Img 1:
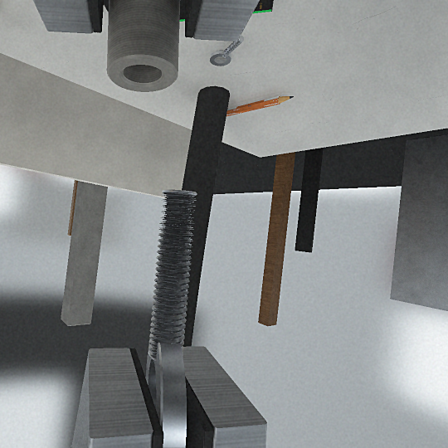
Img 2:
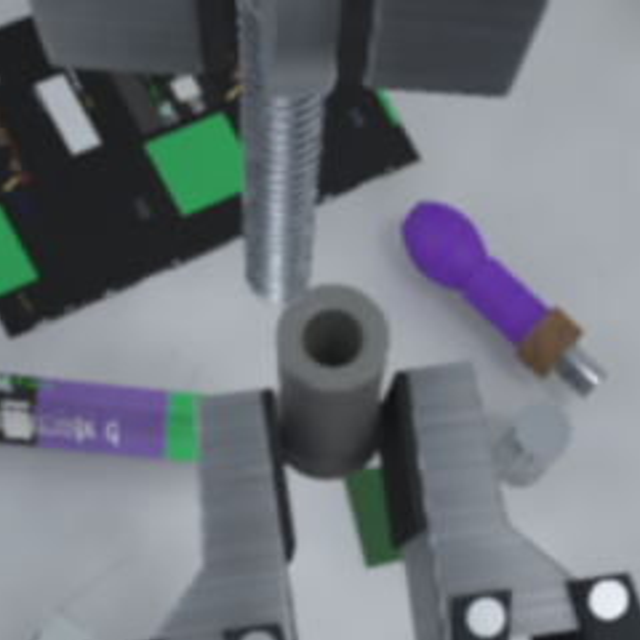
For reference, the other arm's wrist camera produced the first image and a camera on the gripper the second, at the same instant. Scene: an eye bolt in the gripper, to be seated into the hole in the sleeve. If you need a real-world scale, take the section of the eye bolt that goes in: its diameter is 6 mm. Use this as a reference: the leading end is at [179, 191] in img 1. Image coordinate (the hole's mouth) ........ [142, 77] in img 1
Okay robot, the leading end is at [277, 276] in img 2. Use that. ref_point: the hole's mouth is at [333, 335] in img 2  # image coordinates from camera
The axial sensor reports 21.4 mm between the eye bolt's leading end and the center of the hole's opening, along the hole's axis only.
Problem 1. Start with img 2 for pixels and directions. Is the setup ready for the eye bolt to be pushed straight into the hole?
No. Swing the eye bolt's rear end 2° to the left and 3° nearer to the camera, pivoting on its leading end. Shift the eye bolt 5.7 mm to the right and 6.6 mm further from the camera. Then slide it straight in.
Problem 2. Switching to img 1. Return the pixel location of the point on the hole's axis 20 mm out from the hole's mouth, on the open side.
[139, 186]
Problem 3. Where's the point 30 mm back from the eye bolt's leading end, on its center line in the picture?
[164, 367]
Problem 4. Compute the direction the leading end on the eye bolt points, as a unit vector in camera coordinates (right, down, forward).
[0.08, -1.00, -0.05]
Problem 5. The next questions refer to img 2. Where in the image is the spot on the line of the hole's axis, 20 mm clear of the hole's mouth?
[340, 220]
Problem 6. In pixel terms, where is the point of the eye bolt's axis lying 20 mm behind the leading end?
[283, 90]
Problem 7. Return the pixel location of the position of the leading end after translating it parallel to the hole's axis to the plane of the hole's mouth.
[282, 389]
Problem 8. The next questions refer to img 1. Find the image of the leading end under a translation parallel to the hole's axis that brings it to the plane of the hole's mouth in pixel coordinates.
[183, 62]
